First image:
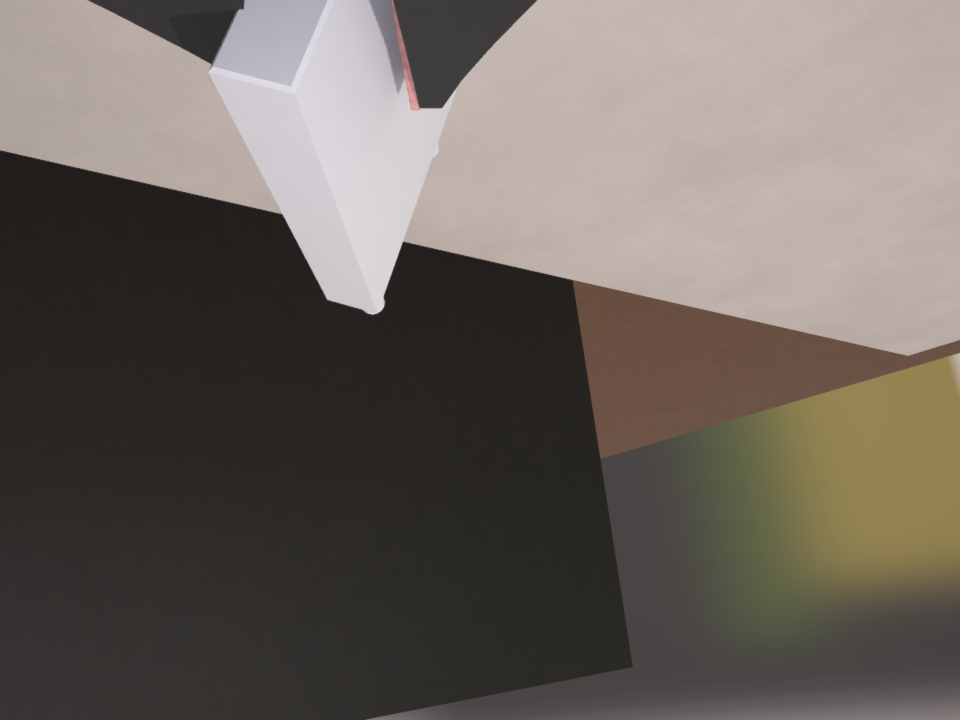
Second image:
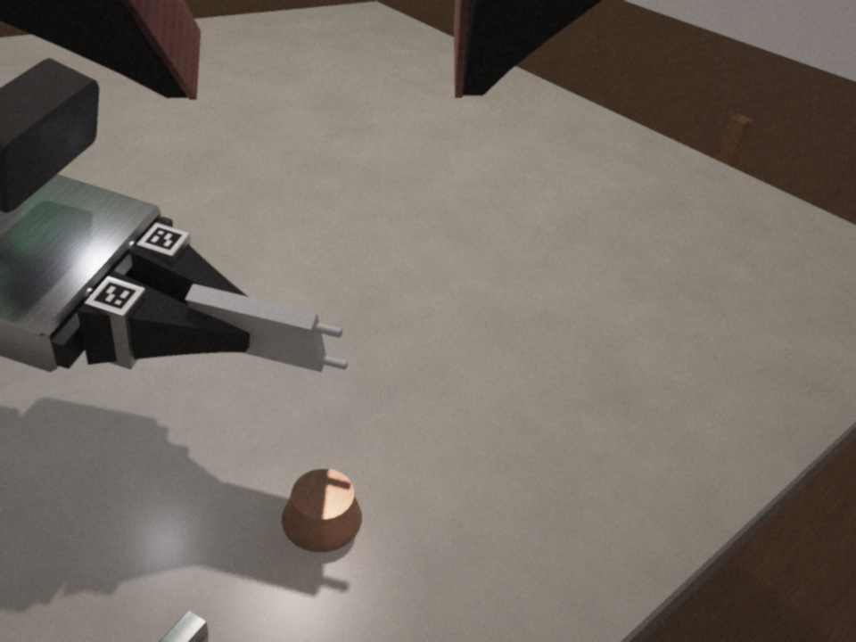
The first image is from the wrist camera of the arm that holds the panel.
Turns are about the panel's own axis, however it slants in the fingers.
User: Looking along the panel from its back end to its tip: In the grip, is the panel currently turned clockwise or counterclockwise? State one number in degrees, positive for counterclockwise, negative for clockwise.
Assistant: -17
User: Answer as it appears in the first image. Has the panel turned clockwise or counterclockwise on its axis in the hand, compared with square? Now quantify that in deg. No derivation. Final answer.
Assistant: clockwise, 17°
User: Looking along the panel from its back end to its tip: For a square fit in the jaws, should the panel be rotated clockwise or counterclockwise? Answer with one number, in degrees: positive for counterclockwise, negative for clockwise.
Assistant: 17
